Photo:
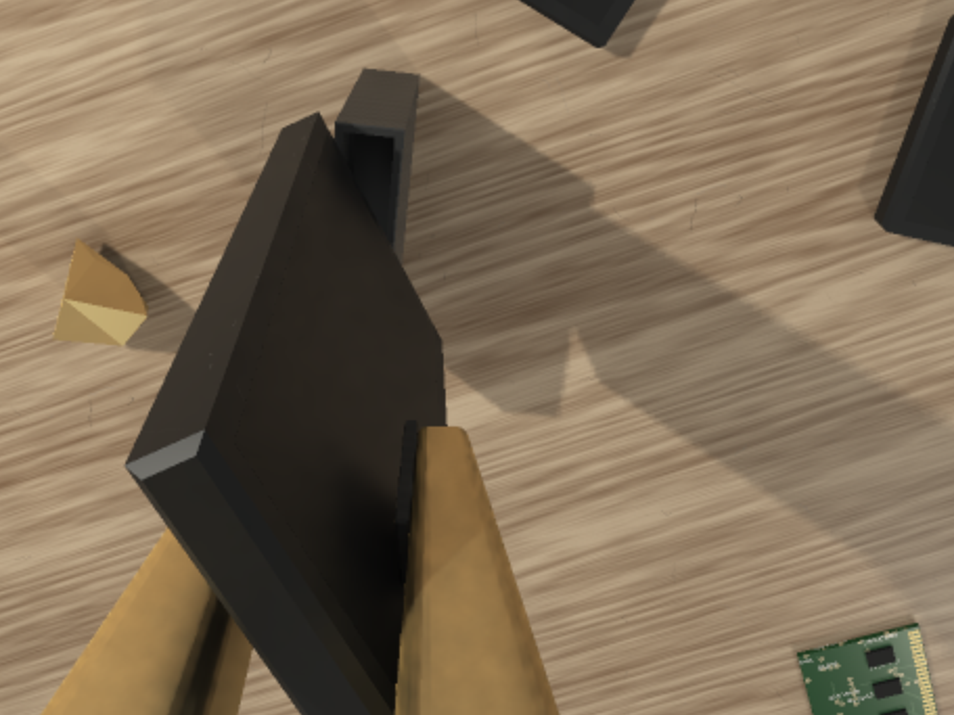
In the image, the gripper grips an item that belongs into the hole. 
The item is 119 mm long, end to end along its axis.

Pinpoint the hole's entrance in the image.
(358, 266)
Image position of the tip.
(366, 236)
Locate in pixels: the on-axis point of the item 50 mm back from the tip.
(352, 348)
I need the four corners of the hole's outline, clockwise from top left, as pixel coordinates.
(343, 131), (394, 137), (372, 389), (325, 385)
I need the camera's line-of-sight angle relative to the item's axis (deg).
22°
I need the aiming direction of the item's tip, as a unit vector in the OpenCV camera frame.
[-0.09, -0.32, 0.94]
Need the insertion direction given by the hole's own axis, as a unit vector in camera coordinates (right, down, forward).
[-0.02, -0.33, 0.94]
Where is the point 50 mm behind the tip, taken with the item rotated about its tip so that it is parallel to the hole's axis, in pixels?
(332, 350)
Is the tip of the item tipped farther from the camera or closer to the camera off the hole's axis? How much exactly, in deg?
Farther, 1°
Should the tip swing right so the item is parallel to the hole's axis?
Yes
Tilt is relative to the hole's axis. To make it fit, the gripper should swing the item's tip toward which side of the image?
Right
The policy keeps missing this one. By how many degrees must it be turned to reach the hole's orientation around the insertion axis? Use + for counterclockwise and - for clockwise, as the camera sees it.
-31°
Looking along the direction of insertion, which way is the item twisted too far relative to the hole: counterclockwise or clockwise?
counterclockwise
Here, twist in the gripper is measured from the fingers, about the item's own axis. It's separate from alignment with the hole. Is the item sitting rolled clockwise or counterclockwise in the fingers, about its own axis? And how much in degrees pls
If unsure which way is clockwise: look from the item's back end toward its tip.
Counterclockwise, 24°
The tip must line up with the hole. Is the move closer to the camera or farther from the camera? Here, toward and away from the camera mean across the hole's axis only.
Farther
